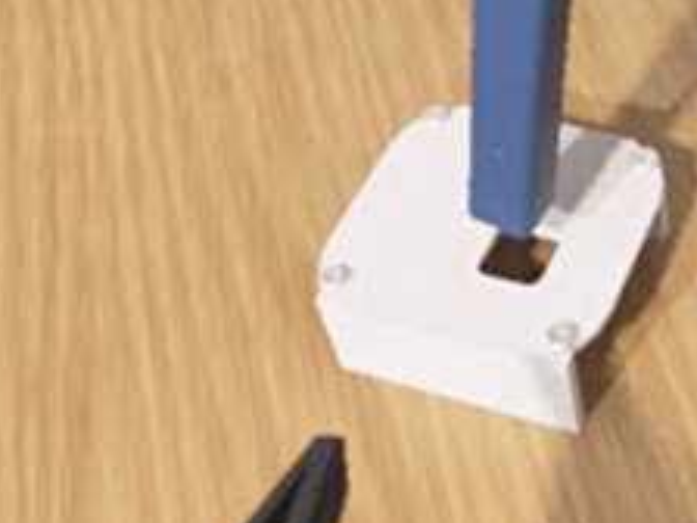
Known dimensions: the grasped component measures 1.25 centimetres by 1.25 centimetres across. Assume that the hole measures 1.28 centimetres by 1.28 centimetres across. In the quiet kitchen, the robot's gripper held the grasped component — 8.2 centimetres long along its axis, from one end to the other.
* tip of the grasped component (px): (511, 204)
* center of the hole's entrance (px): (518, 254)
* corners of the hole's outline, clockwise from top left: (500, 220), (565, 235), (538, 289), (471, 273)
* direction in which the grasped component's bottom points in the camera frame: [-0.08, 0.72, 0.69]
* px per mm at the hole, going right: 5.7
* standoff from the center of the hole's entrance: 12.3 mm
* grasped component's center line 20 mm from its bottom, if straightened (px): (493, 121)

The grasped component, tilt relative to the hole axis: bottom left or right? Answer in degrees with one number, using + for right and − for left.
-10

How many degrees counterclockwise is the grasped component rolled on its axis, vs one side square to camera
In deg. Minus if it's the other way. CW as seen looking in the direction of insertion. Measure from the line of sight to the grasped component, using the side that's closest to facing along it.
-24

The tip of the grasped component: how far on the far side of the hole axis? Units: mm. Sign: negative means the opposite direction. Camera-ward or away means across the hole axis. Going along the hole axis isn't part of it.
0.7
